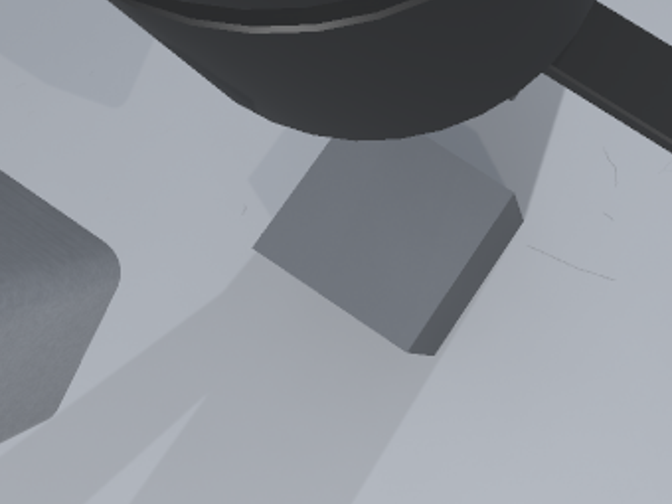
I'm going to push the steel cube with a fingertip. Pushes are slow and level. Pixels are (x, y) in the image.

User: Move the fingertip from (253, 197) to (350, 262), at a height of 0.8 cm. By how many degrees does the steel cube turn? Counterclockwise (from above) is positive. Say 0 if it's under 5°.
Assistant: 24
